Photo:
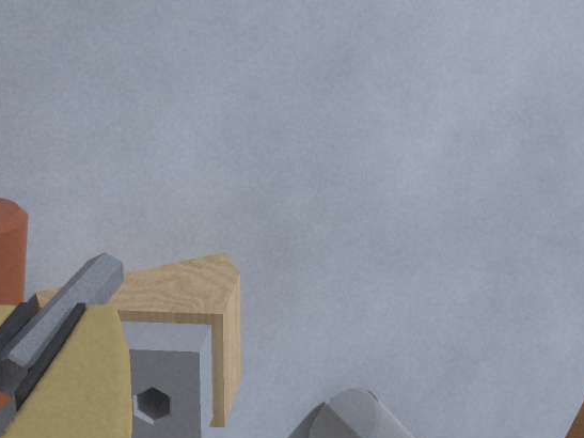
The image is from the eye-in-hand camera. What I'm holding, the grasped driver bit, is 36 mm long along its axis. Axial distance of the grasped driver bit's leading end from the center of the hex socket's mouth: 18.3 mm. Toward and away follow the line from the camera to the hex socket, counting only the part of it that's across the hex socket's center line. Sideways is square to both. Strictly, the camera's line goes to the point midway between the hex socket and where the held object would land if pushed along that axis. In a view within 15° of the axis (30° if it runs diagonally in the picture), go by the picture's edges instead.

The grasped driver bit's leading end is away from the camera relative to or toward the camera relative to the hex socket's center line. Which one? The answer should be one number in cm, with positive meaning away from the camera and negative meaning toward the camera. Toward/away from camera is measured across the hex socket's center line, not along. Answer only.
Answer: -3.78

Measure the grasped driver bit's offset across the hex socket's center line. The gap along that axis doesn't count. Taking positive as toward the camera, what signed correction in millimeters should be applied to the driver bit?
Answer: -37.8 mm

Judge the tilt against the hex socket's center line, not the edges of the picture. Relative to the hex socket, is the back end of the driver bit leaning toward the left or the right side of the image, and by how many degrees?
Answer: Toward the left side, 4 degrees

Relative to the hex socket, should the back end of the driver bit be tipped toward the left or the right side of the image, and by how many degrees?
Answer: Toward the right side, 4 degrees

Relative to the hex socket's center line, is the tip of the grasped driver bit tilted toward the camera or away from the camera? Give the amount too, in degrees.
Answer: 3 degrees toward

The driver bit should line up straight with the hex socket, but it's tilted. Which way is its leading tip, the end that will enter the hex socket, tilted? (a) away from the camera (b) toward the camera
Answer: b

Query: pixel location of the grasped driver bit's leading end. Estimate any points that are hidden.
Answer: (107, 269)

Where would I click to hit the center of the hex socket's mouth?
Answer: (152, 405)

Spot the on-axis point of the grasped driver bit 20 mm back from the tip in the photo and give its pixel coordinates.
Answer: (58, 323)

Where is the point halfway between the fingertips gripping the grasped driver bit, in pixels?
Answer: (55, 322)

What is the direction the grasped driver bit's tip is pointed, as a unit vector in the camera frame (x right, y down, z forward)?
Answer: [0.10, -0.22, 0.97]

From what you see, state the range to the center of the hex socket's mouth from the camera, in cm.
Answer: 21.9 cm

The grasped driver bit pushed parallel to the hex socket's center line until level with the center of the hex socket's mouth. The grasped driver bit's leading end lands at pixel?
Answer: (136, 230)

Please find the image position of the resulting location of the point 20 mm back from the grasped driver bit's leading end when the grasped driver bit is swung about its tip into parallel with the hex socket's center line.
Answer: (67, 323)

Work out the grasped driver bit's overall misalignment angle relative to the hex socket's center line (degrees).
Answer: 5
